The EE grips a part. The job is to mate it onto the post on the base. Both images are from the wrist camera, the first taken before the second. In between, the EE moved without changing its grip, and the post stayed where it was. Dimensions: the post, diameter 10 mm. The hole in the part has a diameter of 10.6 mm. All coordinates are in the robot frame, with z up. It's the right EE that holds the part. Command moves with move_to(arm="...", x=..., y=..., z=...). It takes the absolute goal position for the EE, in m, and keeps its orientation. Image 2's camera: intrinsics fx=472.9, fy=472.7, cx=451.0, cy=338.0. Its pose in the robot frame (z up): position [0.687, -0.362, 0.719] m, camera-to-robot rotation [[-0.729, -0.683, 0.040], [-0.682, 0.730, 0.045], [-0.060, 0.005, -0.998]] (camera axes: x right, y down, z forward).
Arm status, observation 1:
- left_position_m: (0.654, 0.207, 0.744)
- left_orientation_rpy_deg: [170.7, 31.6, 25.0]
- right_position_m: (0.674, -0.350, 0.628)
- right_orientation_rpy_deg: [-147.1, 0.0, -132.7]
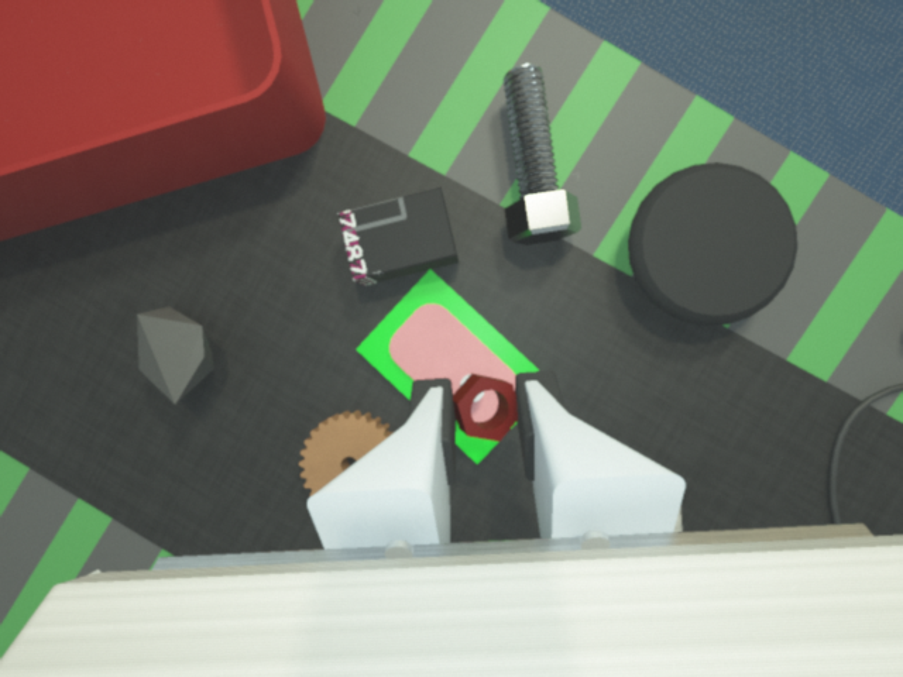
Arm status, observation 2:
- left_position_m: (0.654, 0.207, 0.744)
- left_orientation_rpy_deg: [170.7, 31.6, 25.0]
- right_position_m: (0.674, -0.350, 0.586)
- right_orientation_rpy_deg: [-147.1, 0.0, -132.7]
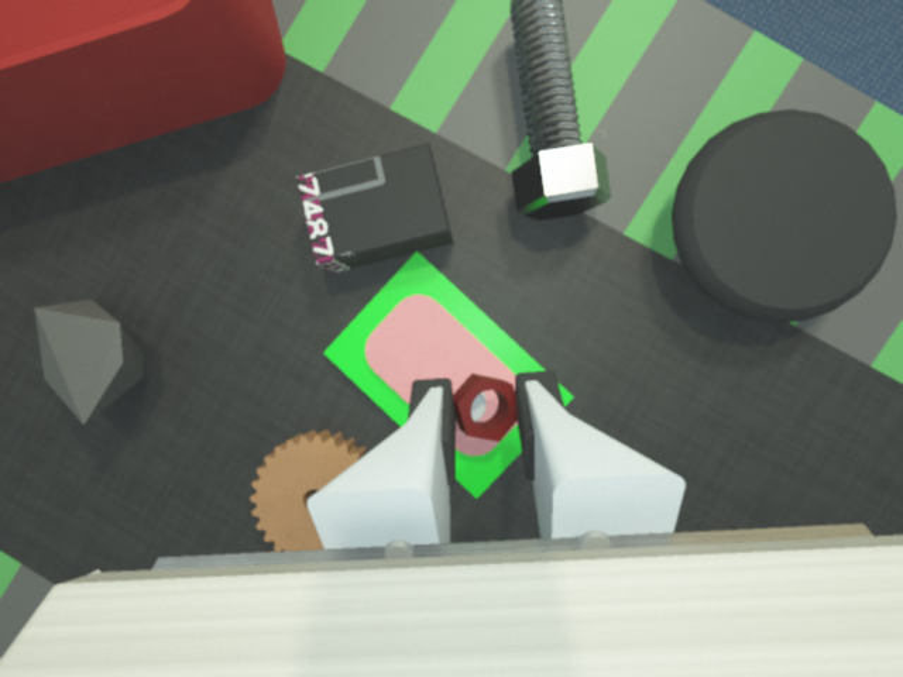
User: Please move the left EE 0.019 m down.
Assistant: move_to(arm="left", x=0.654, y=0.207, z=0.725)
